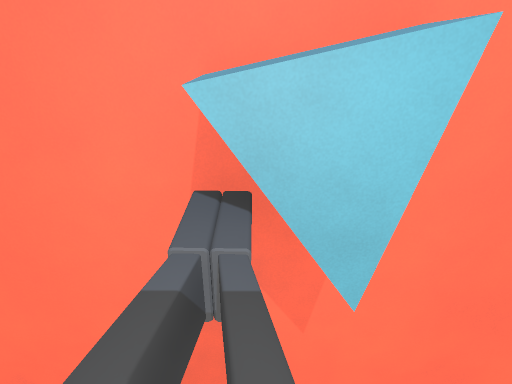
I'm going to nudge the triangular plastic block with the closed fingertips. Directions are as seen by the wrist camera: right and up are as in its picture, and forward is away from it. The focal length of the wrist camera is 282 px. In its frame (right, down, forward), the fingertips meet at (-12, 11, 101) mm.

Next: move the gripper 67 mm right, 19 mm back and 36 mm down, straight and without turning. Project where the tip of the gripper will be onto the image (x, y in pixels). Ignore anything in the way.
(444, 352)

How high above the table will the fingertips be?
42 mm

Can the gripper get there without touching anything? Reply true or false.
false

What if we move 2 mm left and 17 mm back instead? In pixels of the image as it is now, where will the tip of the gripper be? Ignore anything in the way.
(210, 228)
